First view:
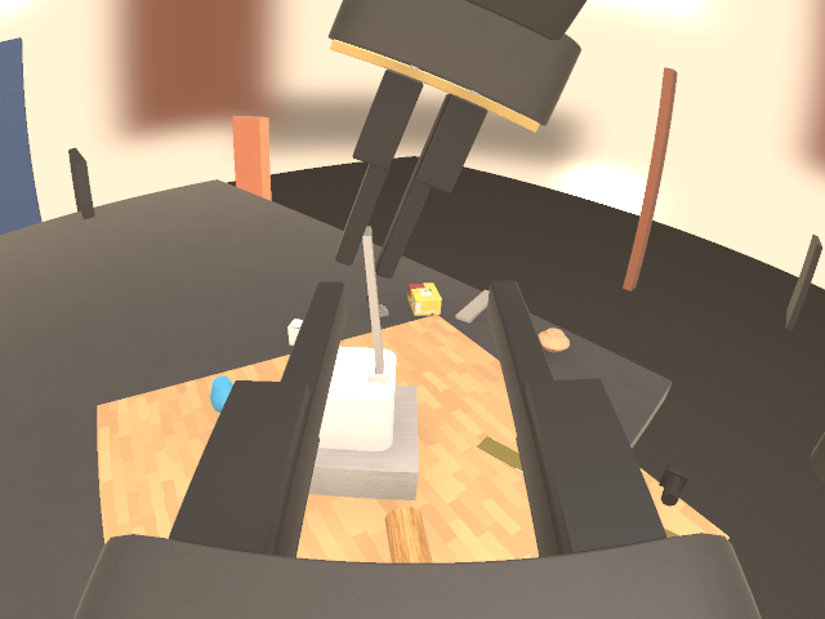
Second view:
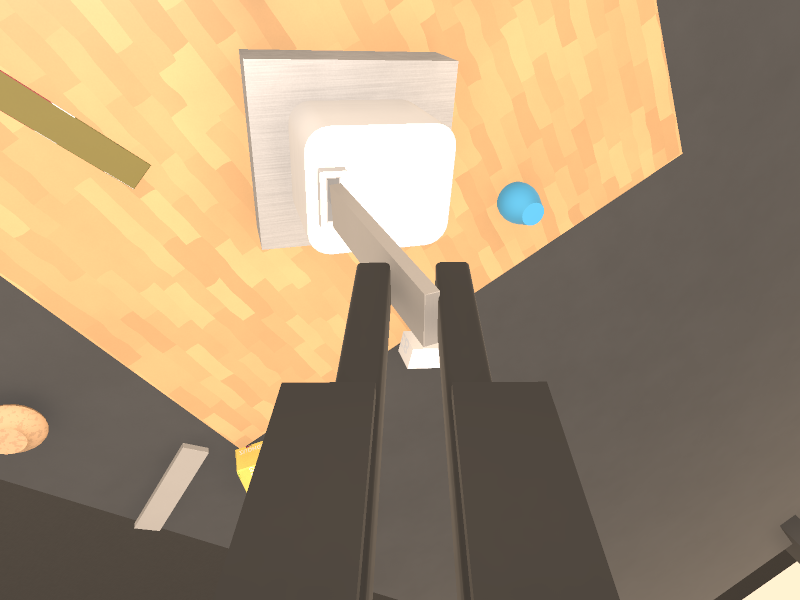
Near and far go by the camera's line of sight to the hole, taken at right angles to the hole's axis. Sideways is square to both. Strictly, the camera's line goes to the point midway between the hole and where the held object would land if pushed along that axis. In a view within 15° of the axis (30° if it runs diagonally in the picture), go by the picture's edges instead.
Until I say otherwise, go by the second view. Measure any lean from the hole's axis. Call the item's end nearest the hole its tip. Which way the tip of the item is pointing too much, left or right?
It points too much to the left.
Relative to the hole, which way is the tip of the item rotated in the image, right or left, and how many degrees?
Left, 5 degrees
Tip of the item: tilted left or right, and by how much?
Left by 5°
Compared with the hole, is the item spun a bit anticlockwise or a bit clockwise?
anticlockwise
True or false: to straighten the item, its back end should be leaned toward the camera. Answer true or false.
true
